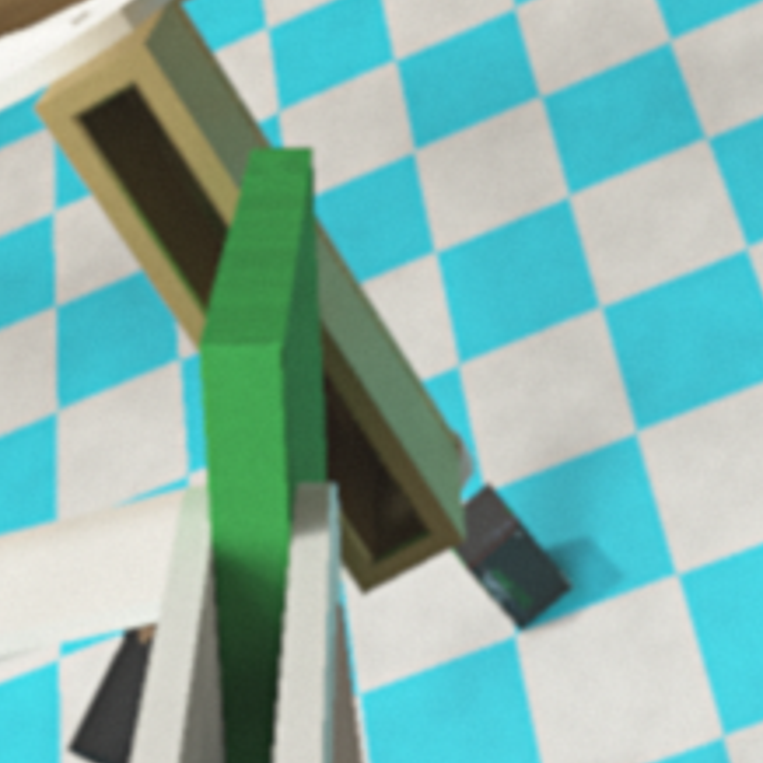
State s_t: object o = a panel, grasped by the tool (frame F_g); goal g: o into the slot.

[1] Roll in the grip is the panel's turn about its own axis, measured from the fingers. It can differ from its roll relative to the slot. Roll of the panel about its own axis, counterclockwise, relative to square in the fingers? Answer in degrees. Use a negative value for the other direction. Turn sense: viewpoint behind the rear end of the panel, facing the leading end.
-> 0
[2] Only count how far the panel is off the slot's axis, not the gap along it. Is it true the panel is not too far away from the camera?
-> No
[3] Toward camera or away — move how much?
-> 6.4 mm toward the camera.
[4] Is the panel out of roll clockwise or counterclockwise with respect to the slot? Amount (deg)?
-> Clockwise, 29°
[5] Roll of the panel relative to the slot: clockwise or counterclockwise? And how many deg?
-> Clockwise, 29°
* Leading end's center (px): (294, 408)
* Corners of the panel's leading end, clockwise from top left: (251, 147), (313, 146), (332, 644), (276, 646)
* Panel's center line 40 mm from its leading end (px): (263, 648)
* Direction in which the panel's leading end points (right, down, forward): [-0.04, -0.31, 0.95]
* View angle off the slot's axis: 22°
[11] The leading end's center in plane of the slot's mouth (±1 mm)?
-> Yes
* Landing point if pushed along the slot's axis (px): (294, 406)
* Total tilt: 0°
